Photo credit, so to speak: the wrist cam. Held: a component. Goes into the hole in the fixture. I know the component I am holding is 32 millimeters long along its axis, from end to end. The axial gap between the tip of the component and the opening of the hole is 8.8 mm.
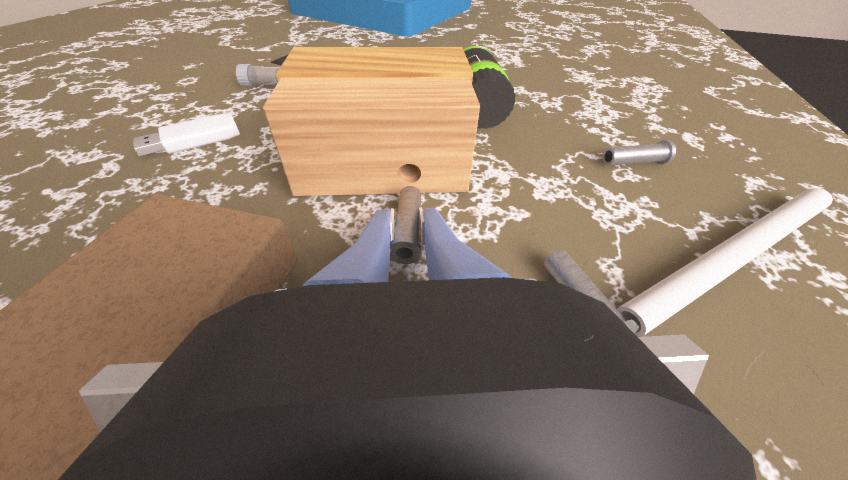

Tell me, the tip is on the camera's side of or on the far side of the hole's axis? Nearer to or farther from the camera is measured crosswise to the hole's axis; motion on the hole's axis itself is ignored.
far side
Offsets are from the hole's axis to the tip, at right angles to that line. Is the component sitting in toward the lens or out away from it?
out
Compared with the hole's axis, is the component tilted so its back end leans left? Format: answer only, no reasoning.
yes
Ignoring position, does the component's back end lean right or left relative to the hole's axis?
left
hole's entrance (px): [409, 173]
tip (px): [410, 194]
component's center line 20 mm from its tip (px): [407, 228]
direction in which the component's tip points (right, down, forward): [0.03, -0.72, 0.70]
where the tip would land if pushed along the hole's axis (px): [410, 181]
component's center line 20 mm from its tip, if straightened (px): [412, 227]
